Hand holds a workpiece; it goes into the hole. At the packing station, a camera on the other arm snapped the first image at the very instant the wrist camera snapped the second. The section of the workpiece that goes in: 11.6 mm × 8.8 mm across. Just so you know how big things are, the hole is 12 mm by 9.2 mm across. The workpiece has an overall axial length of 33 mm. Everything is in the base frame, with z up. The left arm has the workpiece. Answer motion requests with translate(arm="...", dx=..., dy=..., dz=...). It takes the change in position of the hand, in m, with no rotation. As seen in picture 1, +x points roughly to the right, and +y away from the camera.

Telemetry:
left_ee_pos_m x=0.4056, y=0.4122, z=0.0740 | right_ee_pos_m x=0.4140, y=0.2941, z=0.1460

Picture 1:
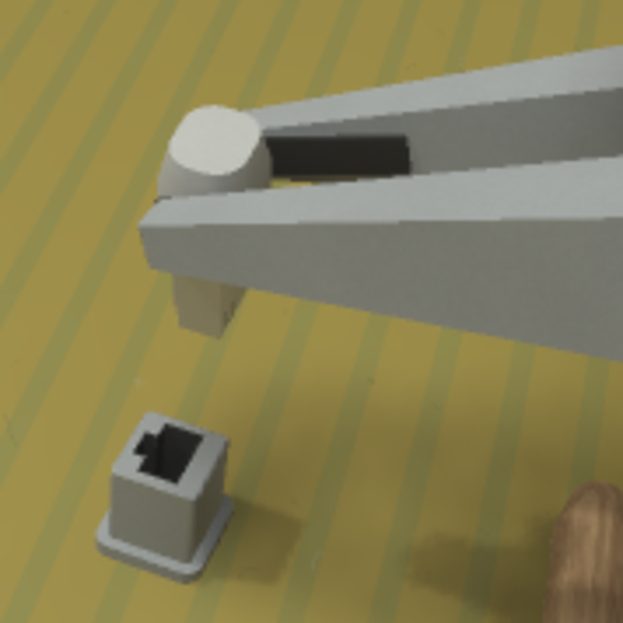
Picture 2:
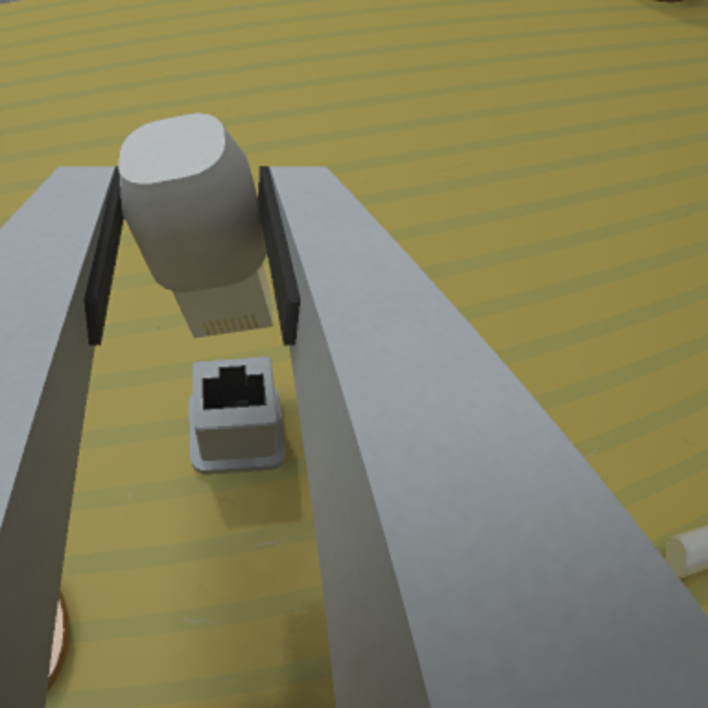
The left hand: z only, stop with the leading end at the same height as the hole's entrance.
translate(arm="left", dx=0.0000, dy=0.0000, dz=-0.0327)
